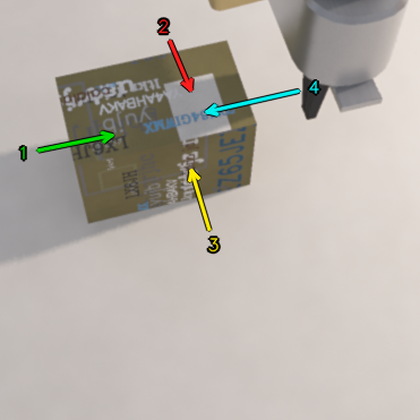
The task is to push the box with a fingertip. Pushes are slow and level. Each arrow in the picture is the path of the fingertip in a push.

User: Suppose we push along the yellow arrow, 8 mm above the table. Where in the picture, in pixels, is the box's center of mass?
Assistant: (156, 133)

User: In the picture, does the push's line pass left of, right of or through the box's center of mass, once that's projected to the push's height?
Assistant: Right of it

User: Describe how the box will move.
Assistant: It slides, and turns counterclockwise by about 20° (seen from above).
